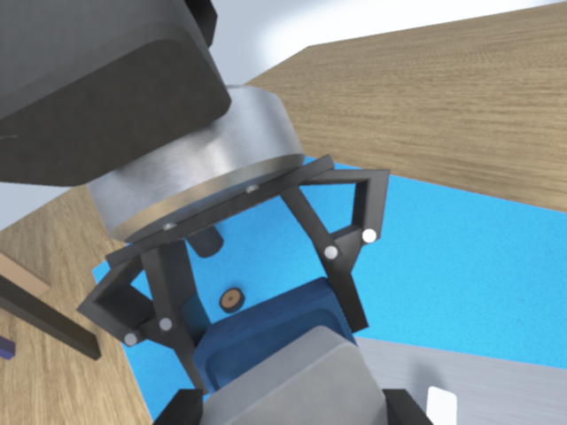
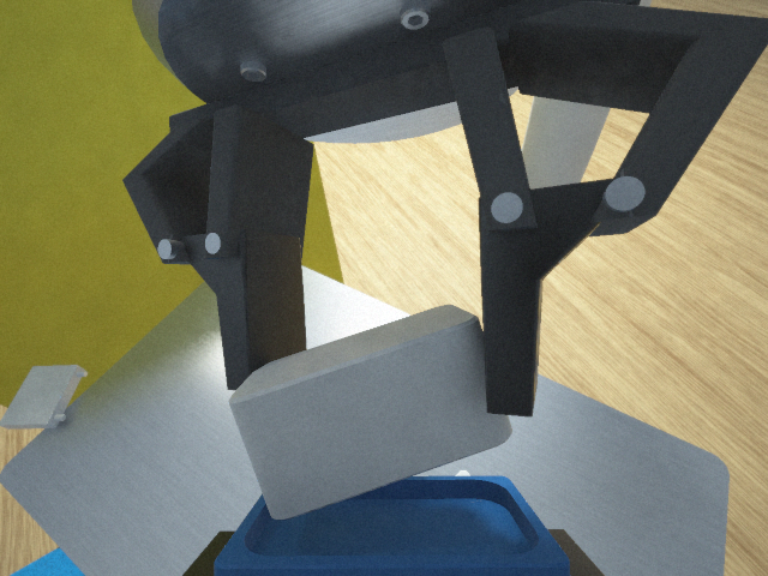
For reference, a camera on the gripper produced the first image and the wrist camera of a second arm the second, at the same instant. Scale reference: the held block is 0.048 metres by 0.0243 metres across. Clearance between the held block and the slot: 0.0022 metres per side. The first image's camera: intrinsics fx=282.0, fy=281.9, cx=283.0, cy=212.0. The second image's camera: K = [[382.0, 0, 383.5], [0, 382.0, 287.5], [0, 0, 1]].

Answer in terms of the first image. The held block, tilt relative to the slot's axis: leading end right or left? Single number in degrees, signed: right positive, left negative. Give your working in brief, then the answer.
Leading end at (282, 393)
10 mm back along its center line: (288, 408)
If it were straight, that would be at (281, 418)
The difference has a component of 6.5 px right
At about 3.43 px/mm, that's 6.5 / 3.43 = 1.9 mm
Its rear end leans asin(1.9 / 10) = 11° that way, so its leading end points left
Final answer: -11

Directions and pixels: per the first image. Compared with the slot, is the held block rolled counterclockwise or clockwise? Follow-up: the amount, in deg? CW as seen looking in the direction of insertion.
Counterclockwise, 3 degrees

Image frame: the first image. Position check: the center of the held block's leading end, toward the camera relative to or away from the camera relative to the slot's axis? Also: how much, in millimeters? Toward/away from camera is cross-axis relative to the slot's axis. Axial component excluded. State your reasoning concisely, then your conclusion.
The first image: leading end at (282, 393), slot at (280, 365)
The second image: leading end at (390, 450), slot at (390, 510)
Let g be the gap along the axis, d the offset away from the first image's camera, and s the offset to the right in the first image
s ≈ 1.2 mm
In the first image it looks 8.0 mm out along the axis: 0.55 g + 0.83 d - 0.01 s = 8.0
In the second image it looks 10.9 mm out along the axis: 0.9 g + 0.39 d + 0.2 s = 10.9
Solving: g = 10.7 mm, d = 2.5 mm
Final answer: Away, 2.5 mm

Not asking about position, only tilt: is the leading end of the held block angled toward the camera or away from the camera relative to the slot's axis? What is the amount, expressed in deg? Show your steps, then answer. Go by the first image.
Leading end at (282, 393)
10 mm back along its center line: (288, 408)
If it were straight, that would be at (281, 418)
The difference has a component of 8.9 px toward the camera
At about 3.2 px/mm, that's 8.9 / 3.2 = 2.8 mm
Its rear end leans asin(2.8 / 10) = 16° that way, so its leading end points away from the camera
Final answer: Away, 16 degrees

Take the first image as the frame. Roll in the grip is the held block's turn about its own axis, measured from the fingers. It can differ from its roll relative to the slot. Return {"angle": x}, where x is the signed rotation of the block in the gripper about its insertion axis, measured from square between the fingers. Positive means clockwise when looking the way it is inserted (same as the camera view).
{"angle": -28}

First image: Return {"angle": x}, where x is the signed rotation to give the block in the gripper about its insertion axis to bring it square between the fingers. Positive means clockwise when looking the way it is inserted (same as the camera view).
{"angle": 28}

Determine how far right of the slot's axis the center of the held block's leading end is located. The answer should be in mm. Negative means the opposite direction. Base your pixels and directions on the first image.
1.2

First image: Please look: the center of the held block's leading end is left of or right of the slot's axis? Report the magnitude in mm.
Right, 1.2 mm
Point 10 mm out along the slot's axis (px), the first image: (279, 384)
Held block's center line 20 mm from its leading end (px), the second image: (360, 361)
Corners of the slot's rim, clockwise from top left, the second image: (280, 480), (500, 479), (552, 554), (231, 556)
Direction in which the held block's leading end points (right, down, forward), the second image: [0.31, 0.95, 0.09]
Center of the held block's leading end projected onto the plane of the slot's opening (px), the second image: (390, 504)
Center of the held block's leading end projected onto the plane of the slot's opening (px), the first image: (282, 372)
